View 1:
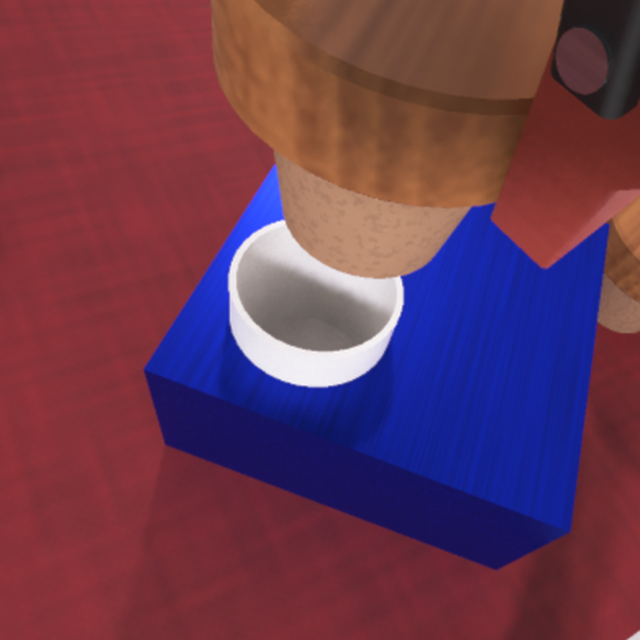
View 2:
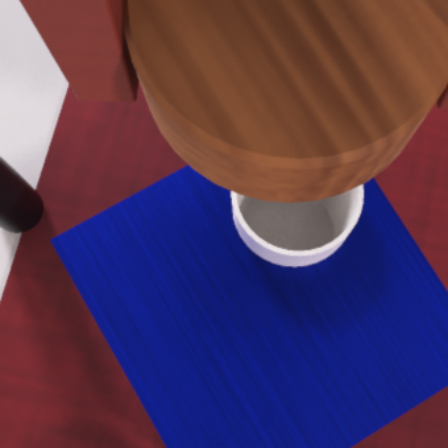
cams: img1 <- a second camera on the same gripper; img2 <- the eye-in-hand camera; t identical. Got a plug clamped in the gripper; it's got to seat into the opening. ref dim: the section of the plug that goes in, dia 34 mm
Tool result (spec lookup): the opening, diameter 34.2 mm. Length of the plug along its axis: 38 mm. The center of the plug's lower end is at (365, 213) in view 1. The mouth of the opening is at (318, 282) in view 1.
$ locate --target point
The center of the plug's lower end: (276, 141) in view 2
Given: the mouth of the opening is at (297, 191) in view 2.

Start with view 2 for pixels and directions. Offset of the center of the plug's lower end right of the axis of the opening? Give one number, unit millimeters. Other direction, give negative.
-7.4
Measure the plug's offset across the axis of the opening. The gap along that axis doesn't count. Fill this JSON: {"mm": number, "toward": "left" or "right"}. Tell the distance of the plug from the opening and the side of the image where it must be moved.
{"mm": 7.4, "toward": "right"}
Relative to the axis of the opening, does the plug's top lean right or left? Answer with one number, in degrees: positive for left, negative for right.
-0.2
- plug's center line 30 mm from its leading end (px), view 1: (410, 38)
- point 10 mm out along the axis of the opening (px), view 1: (324, 251)
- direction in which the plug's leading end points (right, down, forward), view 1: [-0.20, 0.49, 0.85]
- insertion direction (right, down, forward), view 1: [-0.20, 0.48, 0.85]
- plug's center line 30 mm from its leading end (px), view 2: (289, 43)
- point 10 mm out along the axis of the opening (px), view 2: (301, 175)
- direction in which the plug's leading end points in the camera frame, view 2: [-0.04, 0.13, 0.99]
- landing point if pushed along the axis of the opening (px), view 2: (270, 190)
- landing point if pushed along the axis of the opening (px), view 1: (341, 307)
